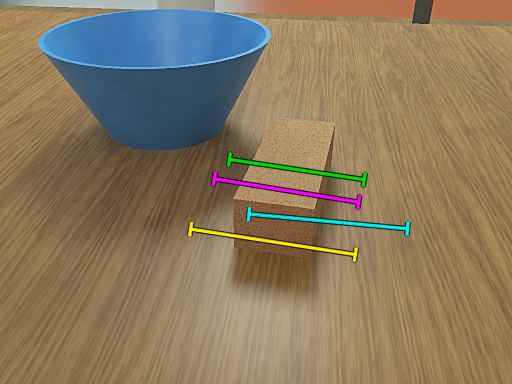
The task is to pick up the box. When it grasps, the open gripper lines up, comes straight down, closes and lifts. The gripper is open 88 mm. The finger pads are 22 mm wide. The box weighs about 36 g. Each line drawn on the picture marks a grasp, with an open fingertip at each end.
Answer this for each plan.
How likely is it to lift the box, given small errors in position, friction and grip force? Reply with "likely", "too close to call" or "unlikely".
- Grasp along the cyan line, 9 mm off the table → unlikely
